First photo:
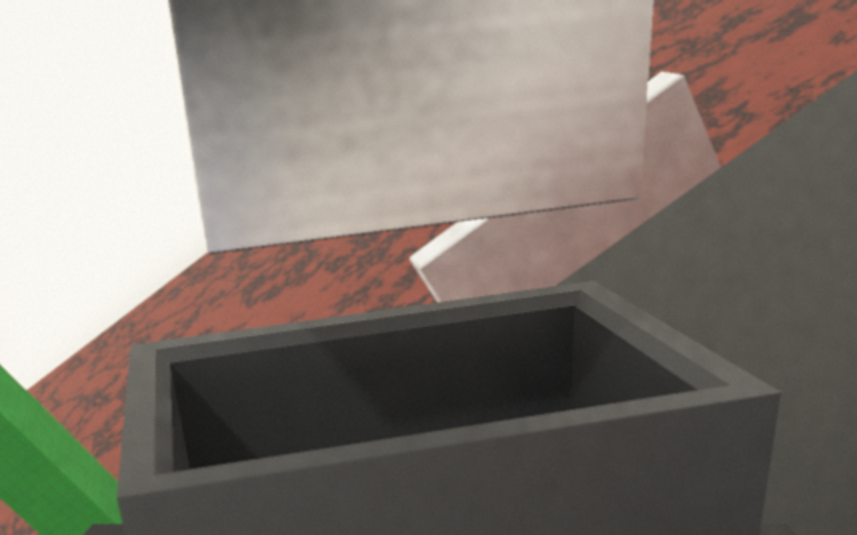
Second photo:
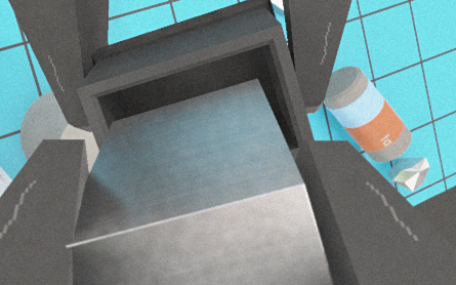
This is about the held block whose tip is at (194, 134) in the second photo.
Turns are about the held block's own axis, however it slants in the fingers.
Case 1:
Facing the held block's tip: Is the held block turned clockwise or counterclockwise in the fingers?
Clockwise
